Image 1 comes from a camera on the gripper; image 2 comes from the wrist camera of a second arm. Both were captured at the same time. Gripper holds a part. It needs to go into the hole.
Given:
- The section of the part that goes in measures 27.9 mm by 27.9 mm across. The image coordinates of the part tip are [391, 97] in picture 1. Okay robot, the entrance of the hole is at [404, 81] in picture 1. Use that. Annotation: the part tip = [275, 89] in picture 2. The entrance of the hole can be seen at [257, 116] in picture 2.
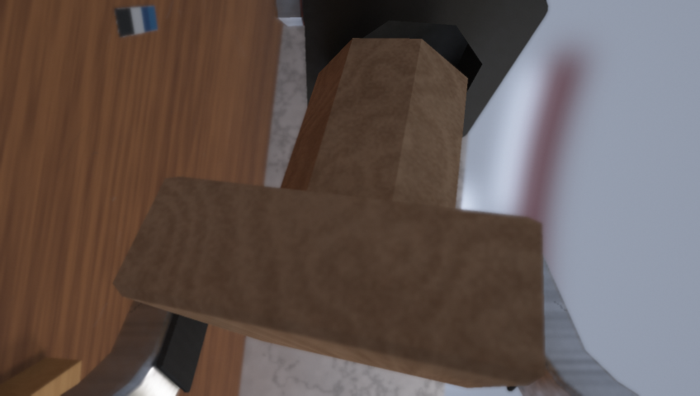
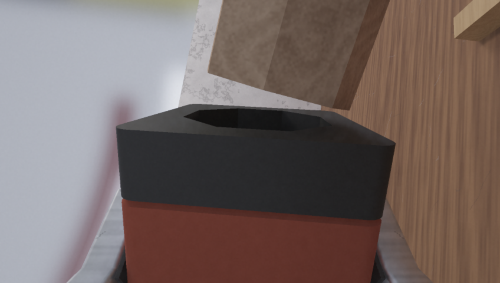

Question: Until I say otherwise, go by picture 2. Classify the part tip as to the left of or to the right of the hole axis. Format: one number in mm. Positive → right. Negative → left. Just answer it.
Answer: 3.4
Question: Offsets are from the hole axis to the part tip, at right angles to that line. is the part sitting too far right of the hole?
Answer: yes
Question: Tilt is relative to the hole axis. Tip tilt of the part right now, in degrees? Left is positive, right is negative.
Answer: +12°
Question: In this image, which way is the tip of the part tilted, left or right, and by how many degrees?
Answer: Left, 12 degrees
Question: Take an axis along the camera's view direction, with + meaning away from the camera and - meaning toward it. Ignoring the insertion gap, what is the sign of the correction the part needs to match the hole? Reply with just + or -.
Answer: +
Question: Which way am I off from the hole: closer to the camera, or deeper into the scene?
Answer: Closer to the camera.
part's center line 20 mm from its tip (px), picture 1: [373, 183]
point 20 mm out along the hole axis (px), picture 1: [411, 163]
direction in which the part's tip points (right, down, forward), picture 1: [0.21, -0.88, 0.43]
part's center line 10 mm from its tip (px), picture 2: [289, 39]
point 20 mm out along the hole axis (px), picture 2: [262, 16]
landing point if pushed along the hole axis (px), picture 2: [273, 118]
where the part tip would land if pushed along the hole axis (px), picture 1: [390, 74]
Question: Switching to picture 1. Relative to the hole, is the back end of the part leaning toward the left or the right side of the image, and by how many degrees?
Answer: Toward the left side, 12 degrees
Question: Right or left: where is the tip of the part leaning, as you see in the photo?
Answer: right
